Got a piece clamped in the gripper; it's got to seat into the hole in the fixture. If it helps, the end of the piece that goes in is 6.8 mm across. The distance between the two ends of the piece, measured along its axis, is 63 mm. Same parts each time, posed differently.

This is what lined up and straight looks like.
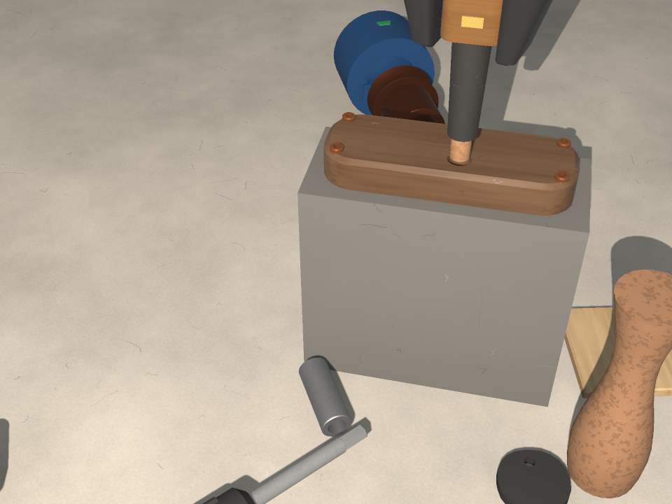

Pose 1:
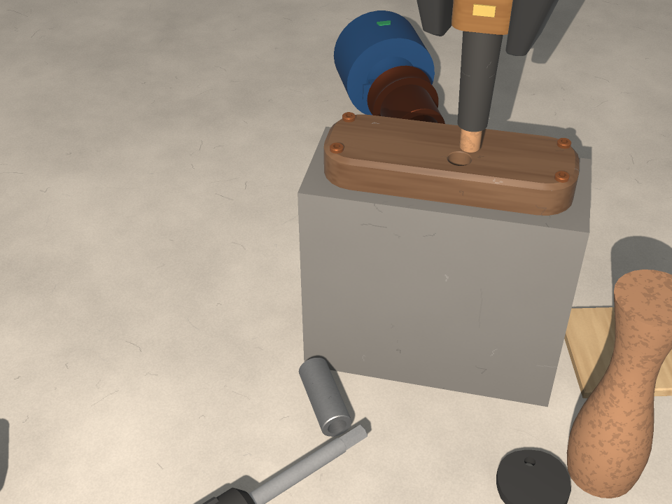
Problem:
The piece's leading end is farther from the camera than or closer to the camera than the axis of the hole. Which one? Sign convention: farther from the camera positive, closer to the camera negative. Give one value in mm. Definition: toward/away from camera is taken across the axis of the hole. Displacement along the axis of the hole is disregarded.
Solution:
2.0
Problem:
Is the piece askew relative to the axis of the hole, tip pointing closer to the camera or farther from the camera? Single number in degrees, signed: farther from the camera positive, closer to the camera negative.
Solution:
0
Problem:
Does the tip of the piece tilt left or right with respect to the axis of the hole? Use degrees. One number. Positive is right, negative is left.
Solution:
0
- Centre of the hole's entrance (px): (459, 158)
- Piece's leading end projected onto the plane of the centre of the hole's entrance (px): (468, 155)
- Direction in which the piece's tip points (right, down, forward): [0.00, 0.75, 0.66]

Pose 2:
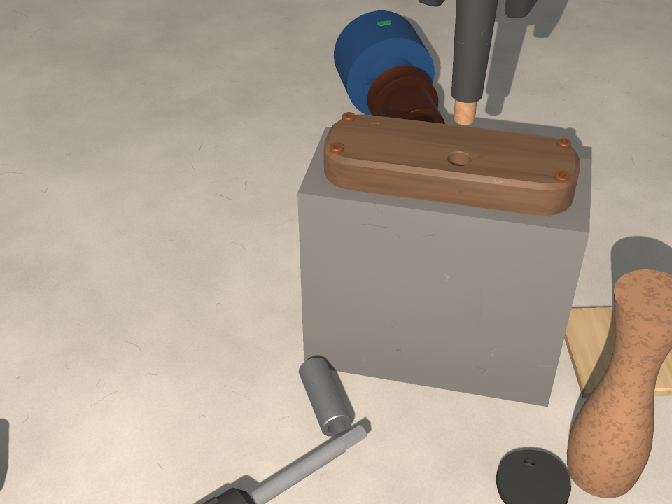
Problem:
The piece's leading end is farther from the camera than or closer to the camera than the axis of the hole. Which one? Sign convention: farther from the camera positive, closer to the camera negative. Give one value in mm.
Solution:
-0.2
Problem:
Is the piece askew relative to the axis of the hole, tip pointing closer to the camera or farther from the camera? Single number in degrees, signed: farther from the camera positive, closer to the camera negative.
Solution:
0
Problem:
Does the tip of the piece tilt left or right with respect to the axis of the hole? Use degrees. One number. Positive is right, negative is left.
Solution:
0
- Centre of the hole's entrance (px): (459, 158)
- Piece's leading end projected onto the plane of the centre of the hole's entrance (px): (459, 158)
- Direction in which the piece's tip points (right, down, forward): [0.00, 0.75, 0.66]
